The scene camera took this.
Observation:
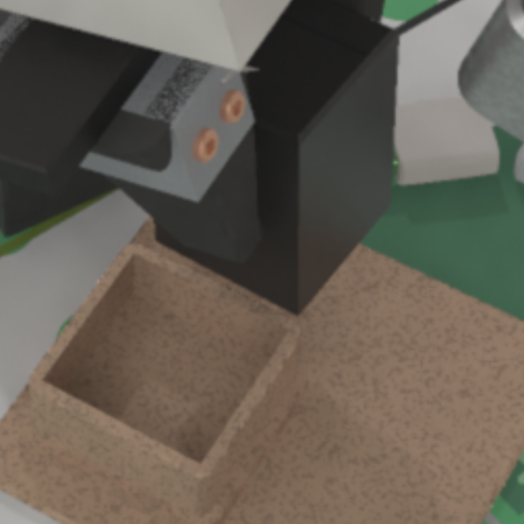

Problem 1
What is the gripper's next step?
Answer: Tilt the gripped block's top 4° to the right and 4° toward the viewer, pivoting on its tip. Roll it 5° anticlockwise, as seen from its top. Shift the gripped block 16.9 mm to the left and 24.3 mm toward the viewer. Then slide it straight in.

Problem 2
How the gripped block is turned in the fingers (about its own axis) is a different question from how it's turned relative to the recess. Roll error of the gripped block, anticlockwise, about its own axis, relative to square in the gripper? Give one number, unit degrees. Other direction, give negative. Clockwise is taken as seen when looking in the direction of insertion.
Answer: -5

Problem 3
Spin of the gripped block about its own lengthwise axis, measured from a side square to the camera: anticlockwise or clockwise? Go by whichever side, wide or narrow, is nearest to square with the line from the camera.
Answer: clockwise

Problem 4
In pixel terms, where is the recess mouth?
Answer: x=166, y=354

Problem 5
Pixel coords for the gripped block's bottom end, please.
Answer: x=272, y=226

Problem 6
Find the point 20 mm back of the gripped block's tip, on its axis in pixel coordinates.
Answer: x=272, y=152

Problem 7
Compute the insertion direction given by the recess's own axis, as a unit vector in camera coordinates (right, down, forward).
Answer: [0.06, 0.62, 0.78]

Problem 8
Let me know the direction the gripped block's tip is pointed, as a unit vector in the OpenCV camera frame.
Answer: [0.11, 0.68, 0.73]

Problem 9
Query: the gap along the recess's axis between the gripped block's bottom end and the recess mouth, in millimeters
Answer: 6.8

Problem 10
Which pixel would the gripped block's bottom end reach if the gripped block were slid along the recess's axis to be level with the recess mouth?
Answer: x=270, y=248
